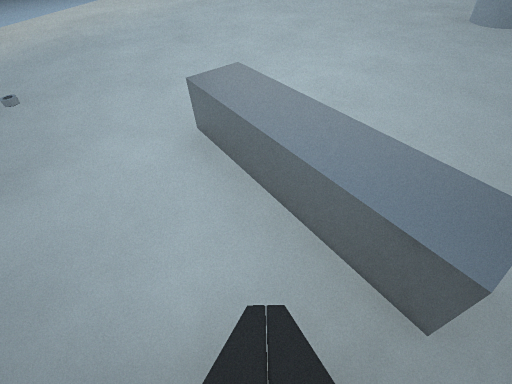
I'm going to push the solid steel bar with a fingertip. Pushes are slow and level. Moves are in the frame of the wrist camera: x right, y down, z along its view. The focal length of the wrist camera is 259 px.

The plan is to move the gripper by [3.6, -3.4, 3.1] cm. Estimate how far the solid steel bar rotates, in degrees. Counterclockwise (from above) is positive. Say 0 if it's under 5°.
15
